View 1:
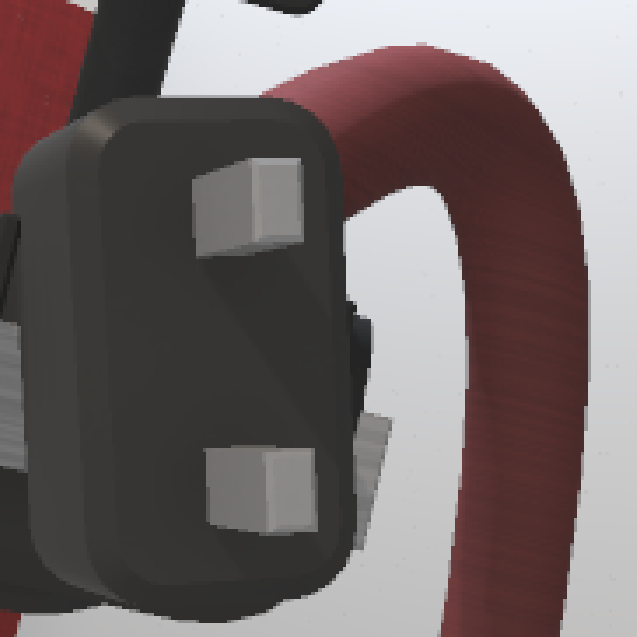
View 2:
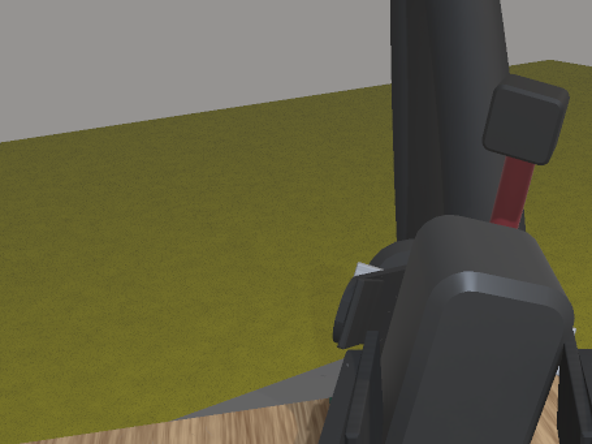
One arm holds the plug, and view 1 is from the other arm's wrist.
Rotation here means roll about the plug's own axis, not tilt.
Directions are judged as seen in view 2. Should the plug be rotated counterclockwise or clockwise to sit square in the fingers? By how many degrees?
Counterclockwise, 16.4°
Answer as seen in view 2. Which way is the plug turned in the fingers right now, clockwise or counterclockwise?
Clockwise
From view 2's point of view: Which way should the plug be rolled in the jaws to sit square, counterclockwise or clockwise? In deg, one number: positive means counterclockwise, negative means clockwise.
16.4
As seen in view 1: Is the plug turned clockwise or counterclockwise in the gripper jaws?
Counterclockwise
